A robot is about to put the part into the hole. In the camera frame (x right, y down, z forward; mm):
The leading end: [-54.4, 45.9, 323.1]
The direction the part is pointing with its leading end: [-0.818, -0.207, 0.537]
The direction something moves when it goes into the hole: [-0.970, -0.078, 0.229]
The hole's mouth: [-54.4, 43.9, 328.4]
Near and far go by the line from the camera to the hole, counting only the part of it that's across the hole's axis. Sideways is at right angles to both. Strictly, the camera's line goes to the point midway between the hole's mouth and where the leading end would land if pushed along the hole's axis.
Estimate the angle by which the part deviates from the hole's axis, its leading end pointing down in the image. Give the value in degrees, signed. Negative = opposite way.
-11
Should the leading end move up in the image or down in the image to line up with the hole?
up
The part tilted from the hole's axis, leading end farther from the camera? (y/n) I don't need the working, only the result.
yes
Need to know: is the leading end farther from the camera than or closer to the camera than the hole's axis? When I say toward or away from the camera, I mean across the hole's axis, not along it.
closer
